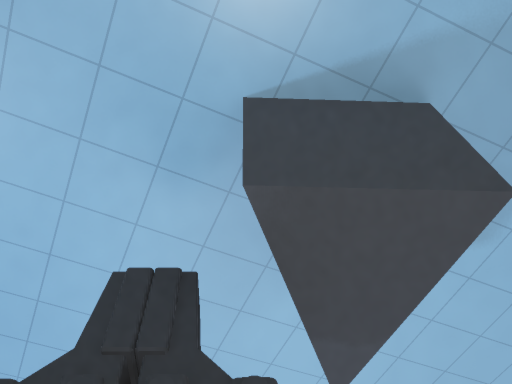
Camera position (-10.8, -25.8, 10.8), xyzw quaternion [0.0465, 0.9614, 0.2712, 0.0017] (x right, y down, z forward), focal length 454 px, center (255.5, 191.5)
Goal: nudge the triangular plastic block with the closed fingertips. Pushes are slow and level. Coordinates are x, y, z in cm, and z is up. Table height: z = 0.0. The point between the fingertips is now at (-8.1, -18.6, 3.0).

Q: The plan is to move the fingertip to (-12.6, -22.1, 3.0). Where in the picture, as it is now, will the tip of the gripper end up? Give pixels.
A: (361, 138)

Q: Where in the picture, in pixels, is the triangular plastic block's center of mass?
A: (342, 212)

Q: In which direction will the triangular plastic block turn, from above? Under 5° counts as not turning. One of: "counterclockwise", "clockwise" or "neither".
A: clockwise

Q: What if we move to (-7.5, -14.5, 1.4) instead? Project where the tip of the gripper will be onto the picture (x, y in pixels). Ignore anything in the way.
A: (176, 355)

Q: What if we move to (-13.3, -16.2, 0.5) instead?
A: (359, 277)

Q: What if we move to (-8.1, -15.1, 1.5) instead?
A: (189, 341)

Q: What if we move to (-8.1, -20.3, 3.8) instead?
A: (134, 257)

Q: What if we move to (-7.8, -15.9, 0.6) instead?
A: (181, 302)

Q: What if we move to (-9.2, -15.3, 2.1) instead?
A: (224, 352)

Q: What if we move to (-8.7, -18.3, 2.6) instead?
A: (188, 287)
